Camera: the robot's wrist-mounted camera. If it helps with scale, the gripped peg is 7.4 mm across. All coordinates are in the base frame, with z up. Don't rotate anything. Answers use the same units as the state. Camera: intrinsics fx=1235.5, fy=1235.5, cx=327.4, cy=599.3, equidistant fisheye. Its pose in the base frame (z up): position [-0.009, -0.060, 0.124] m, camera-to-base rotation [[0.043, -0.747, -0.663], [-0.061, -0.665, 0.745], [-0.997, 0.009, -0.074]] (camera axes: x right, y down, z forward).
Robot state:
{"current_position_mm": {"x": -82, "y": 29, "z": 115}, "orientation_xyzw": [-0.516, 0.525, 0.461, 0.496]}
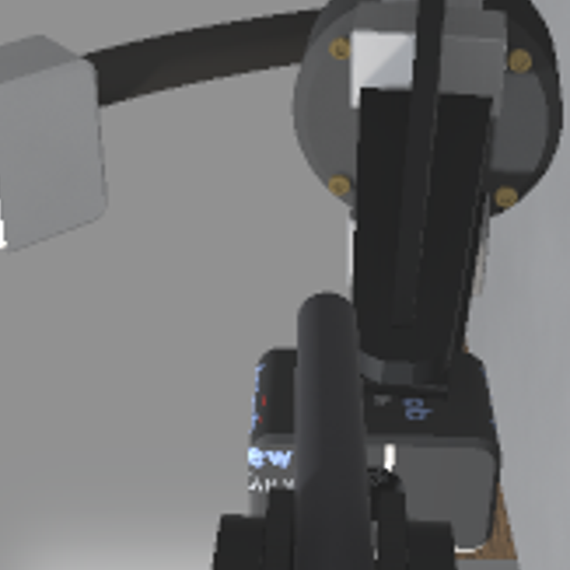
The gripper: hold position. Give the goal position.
{"x": -82, "y": 29, "z": 115}
